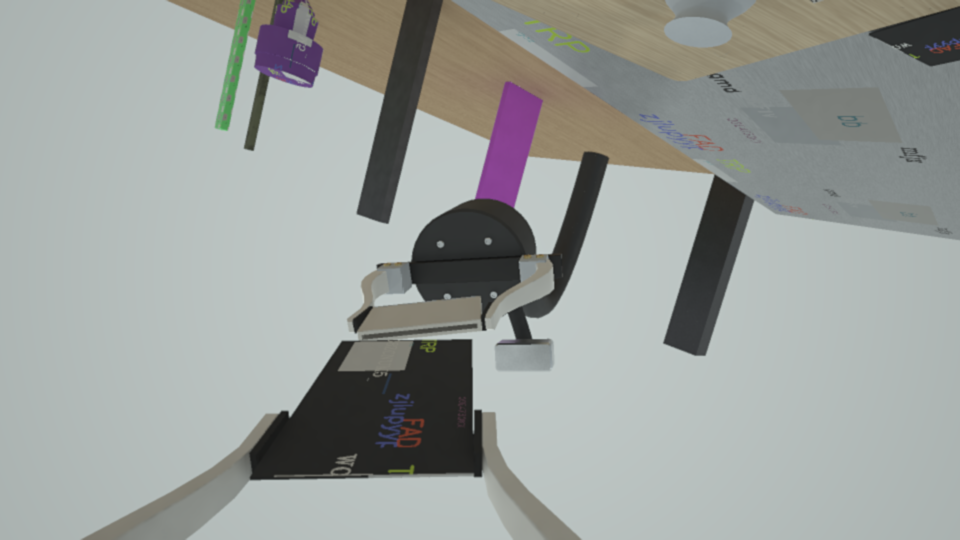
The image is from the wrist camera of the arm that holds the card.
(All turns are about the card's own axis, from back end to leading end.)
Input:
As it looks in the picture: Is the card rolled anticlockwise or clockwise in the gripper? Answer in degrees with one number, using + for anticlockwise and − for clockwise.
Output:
0.0
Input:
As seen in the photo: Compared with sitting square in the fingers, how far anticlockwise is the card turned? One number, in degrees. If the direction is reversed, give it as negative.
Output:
0.0
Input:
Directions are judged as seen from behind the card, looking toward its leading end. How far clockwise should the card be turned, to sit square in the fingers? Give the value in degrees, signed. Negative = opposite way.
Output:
0.0
